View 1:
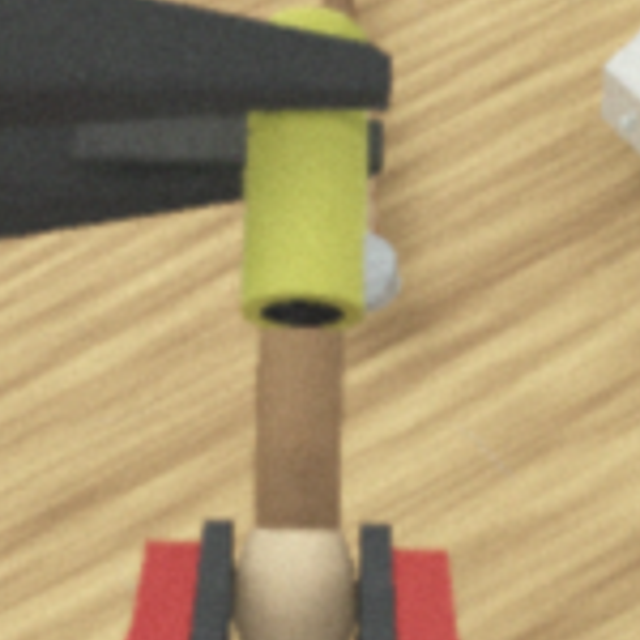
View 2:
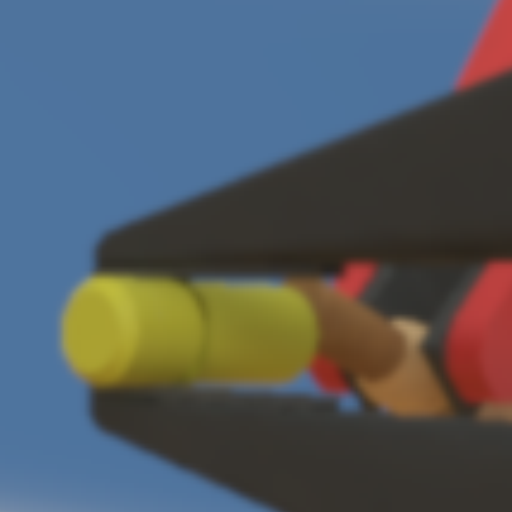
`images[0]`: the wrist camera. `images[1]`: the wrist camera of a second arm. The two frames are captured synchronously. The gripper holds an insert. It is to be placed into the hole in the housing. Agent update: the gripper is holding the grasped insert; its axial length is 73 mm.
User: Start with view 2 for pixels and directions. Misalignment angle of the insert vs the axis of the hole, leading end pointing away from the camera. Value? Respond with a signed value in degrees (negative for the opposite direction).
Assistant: 0
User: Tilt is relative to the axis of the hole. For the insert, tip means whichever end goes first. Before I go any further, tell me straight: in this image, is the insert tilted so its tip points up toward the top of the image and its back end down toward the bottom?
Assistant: Yes
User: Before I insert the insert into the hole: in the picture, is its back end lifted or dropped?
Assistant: Dropped
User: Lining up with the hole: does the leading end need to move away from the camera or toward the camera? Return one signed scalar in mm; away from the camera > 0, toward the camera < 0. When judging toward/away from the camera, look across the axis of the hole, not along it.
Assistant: 0.0
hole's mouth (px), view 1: [302, 314]
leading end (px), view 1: [301, 329]
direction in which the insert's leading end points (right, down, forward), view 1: [0.03, -0.98, 0.17]
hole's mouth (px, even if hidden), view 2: [277, 335]
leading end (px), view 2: [294, 303]
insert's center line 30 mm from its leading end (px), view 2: [456, 397]
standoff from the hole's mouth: 2.4 mm
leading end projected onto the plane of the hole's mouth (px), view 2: [278, 302]
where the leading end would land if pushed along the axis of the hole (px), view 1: [301, 299]
